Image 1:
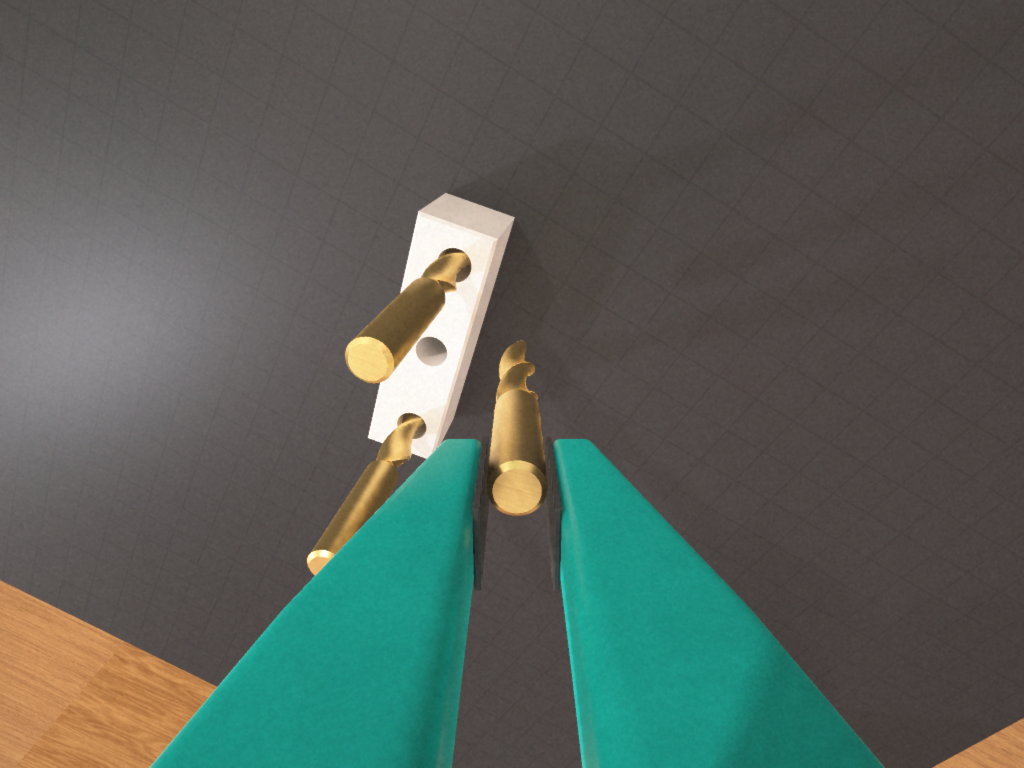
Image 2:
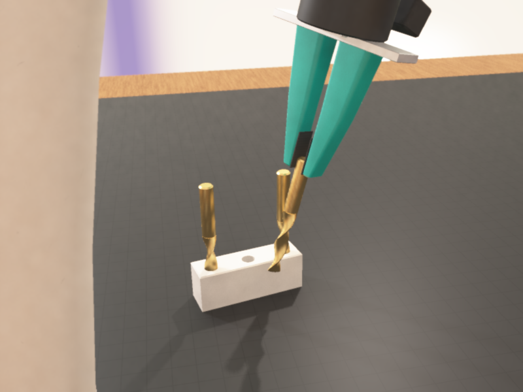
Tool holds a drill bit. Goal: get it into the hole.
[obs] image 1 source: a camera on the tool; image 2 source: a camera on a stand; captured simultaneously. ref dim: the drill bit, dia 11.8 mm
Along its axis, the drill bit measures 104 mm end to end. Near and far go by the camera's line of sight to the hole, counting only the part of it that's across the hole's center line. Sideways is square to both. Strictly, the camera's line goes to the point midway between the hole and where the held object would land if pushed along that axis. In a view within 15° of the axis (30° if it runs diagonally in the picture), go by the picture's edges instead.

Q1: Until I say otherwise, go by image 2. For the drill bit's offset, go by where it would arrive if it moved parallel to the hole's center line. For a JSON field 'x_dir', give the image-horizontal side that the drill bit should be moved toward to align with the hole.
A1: left
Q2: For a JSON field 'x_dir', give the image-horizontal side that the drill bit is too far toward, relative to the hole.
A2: right
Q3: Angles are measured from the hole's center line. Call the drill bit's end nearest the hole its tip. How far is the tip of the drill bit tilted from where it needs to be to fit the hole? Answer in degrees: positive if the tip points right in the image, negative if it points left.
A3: -14°
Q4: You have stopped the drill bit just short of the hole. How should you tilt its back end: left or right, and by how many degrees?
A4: Left, 14°
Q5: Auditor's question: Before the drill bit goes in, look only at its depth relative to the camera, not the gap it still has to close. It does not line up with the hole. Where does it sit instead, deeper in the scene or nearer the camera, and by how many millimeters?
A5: Nearer the camera, 24 mm
